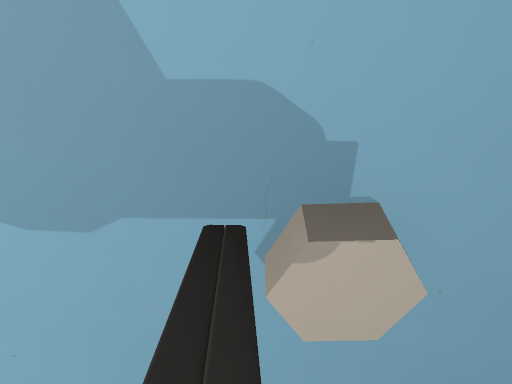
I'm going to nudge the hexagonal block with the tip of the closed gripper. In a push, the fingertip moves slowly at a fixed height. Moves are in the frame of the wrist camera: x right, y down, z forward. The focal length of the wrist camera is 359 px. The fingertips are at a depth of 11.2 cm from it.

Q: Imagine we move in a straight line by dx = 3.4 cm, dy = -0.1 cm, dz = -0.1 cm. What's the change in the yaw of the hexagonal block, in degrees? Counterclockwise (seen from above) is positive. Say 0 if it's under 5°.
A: -26

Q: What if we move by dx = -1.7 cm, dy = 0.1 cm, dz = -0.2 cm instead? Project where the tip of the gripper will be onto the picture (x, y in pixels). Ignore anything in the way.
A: (169, 236)

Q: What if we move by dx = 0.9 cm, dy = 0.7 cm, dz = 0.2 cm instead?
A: (254, 254)
